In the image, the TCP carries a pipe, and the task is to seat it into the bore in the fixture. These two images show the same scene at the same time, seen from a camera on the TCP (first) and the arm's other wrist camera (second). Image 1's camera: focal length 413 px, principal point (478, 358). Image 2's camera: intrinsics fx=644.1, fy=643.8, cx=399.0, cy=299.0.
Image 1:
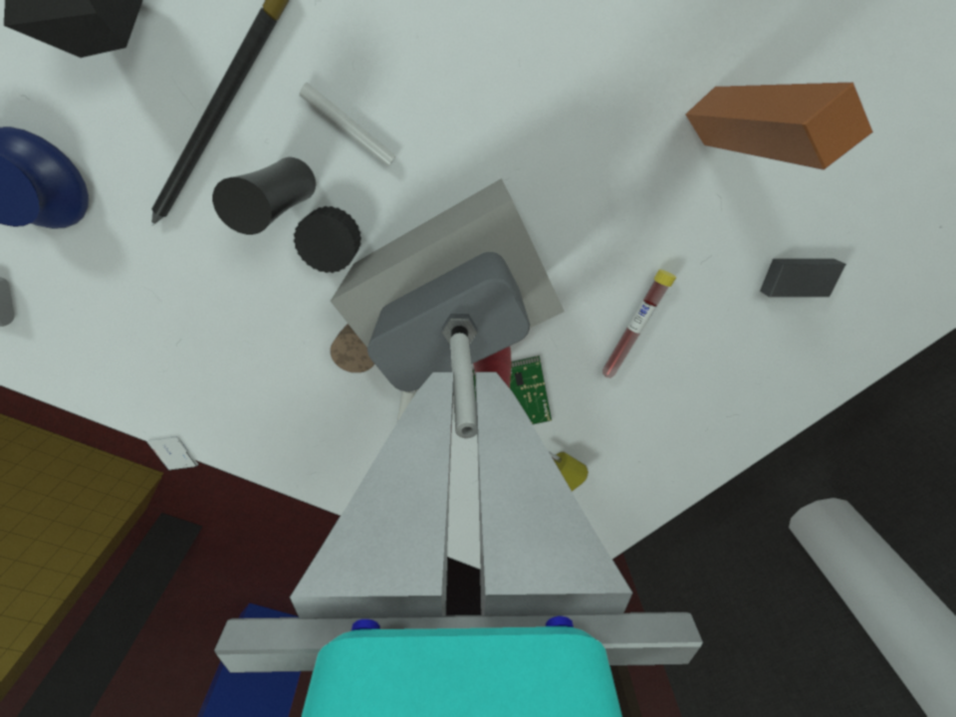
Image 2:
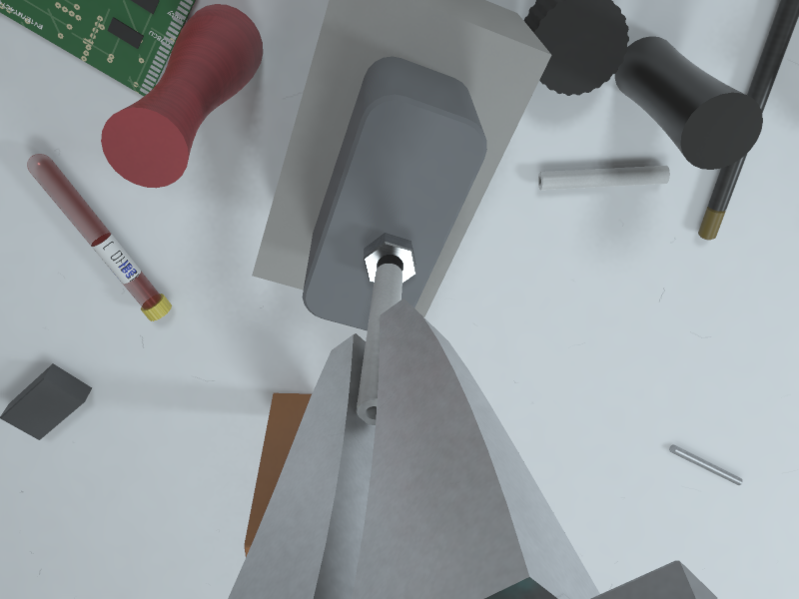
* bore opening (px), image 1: (459, 333)
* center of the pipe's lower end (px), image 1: (459, 340)
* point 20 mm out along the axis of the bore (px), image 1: (459, 358)
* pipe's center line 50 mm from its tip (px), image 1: (466, 427)
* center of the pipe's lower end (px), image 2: (389, 275)
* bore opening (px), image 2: (390, 266)
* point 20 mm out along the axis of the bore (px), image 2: (391, 309)
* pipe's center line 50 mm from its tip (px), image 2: (375, 407)
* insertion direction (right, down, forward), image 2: [-0.03, -0.58, 0.82]
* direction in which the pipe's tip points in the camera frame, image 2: [0.04, -0.57, 0.82]
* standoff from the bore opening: 0.0052 m
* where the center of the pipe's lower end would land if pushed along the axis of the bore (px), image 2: (388, 264)
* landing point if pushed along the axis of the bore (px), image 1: (459, 334)

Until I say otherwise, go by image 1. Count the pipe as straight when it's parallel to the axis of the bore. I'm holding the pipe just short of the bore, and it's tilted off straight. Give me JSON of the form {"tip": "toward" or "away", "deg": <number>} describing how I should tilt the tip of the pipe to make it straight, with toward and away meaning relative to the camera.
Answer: {"tip": "away", "deg": 3}

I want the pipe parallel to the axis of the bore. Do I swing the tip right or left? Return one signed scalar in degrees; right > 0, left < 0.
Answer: 3
